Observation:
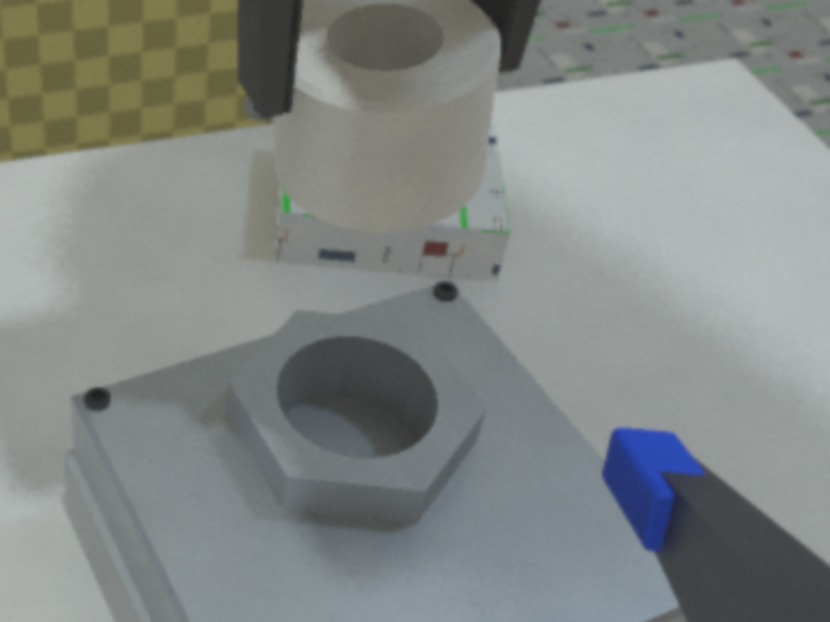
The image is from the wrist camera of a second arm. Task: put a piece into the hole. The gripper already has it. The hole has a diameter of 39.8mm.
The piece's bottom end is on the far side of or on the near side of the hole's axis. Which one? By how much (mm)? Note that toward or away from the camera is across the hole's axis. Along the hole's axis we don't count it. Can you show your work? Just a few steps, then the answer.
Bottom at (378, 160), hole at (356, 394)
Gap along the axis ≈ 86.5 mm
Pushed straight in, it lands at (329, 446)
Its miss has a component of 56.2 px to the near side
Scale that way ≈ 3.14 px/mm
Offset = 56.2 / 3.14 = 17.9 mm
Answer: Near side, 17.9 mm
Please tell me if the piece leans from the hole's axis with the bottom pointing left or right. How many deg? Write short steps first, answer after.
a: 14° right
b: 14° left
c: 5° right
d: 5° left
Bottom at (378, 160)
20 mm back along its center line: (382, 75)
If it were straight, that would be at (393, 72)
The difference has a component of 9.9 px left
At about 5.65 px/mm, that's 9.9 / 5.65 = 1.8 mm
Its top leans asin(1.8 / 20) = 5° that way, so its bottom points right
Answer: c
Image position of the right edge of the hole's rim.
(437, 409)
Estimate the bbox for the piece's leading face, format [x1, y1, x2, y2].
[274, 96, 484, 231]
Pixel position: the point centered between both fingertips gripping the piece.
(380, 74)
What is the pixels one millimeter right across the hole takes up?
4.1
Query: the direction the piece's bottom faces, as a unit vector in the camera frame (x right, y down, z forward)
[0.08, 0.70, 0.71]
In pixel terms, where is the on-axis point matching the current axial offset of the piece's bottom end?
(409, 110)
